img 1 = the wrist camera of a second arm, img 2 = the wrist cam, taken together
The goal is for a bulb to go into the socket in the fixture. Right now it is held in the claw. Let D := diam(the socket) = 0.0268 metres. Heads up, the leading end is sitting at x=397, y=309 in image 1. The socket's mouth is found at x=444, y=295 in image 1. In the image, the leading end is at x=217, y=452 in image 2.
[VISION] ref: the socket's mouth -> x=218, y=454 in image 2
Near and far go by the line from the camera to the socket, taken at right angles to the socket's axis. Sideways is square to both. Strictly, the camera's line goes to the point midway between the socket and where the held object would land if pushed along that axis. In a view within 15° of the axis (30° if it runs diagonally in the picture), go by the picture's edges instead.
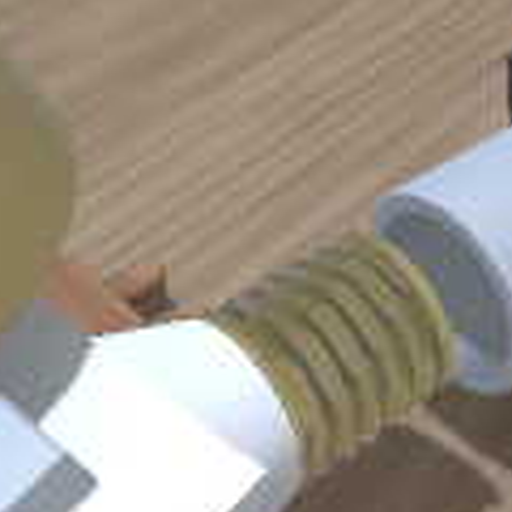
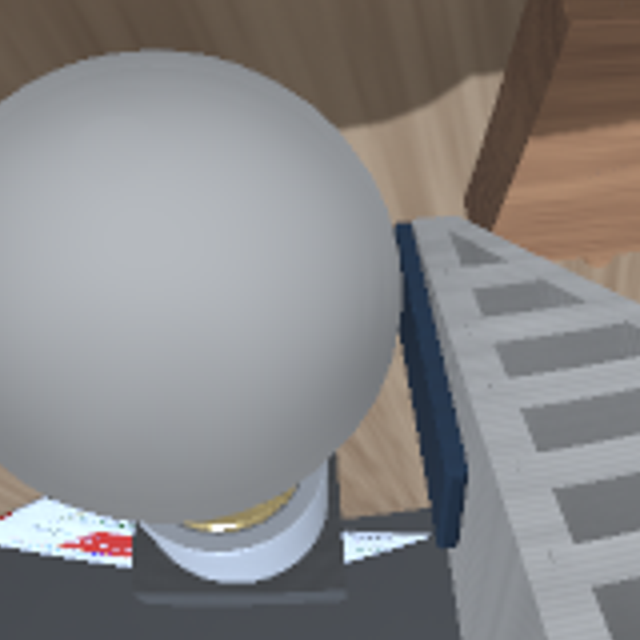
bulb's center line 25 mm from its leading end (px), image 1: x=242, y=404
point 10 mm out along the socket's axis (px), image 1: x=388, y=330
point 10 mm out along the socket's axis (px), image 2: x=211, y=435
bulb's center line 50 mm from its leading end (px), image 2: x=165, y=308
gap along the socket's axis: 7.8 mm
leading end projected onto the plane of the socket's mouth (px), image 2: x=223, y=466
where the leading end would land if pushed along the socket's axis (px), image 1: x=440, y=283
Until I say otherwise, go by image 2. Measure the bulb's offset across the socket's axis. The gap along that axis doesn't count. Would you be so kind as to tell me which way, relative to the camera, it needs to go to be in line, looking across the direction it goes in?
Away from the camera
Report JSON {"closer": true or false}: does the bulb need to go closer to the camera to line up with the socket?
{"closer": false}
